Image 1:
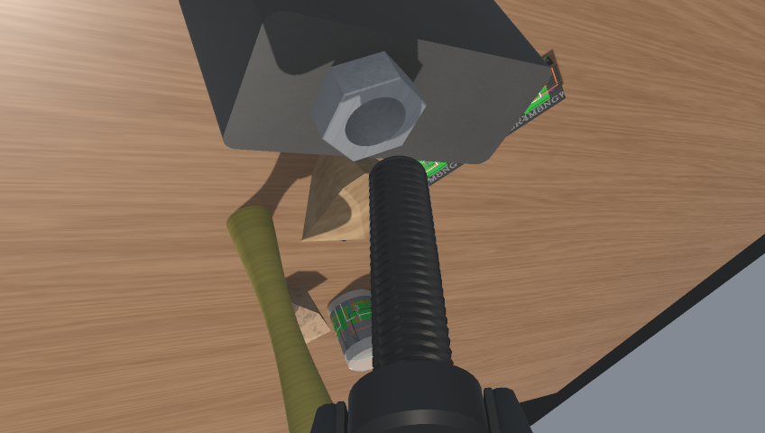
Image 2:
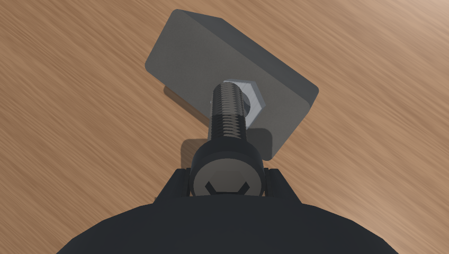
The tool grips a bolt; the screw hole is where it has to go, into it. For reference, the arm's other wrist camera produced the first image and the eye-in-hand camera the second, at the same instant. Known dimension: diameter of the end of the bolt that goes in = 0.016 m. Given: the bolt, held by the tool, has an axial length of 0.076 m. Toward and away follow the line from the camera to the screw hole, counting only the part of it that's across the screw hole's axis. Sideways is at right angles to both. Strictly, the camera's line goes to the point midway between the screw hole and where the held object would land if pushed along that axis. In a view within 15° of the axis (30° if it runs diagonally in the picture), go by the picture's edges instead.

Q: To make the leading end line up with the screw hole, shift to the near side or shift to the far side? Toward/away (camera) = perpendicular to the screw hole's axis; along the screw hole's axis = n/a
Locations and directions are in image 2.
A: Far side
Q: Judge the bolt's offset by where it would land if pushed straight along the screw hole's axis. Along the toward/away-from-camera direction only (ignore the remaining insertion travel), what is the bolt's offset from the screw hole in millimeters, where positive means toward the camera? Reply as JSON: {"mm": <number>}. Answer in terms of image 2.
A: {"mm": 3.7}
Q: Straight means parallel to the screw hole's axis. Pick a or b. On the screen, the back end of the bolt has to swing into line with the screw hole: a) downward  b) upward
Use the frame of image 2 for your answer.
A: b
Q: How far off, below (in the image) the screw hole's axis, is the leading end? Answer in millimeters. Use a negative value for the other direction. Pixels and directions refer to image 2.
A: -6.6
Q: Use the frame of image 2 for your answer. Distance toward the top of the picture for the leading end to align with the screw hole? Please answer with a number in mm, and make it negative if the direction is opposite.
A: -6.6
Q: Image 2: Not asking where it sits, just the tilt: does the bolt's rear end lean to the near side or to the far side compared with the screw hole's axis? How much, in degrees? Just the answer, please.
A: 9.4° to the near side
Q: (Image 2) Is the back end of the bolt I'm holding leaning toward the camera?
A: Yes.
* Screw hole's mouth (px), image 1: (375, 122)
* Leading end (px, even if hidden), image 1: (397, 177)
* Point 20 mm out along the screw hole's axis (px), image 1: (404, 176)
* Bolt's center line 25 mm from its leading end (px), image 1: (403, 244)
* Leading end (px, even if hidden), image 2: (227, 95)
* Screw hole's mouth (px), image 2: (235, 105)
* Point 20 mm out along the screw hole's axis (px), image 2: (223, 112)
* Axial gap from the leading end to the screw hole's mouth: 14.3 mm
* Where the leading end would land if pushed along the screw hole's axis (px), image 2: (235, 92)
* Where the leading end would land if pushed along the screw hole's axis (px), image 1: (378, 140)
